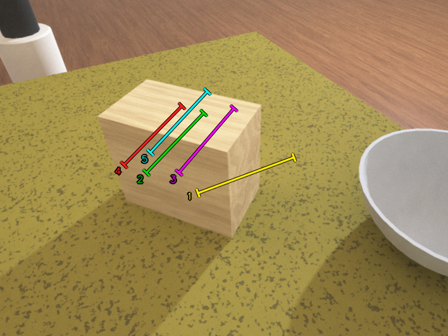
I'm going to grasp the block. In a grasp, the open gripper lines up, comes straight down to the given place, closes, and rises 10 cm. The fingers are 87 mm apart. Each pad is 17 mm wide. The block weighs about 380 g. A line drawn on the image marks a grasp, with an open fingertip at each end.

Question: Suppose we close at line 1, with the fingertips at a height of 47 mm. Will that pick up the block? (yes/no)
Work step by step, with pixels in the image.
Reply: Open fingertips: (198, 193) and (293, 157)
Way in: a finger hits the block at (188, 141).
Answer: no
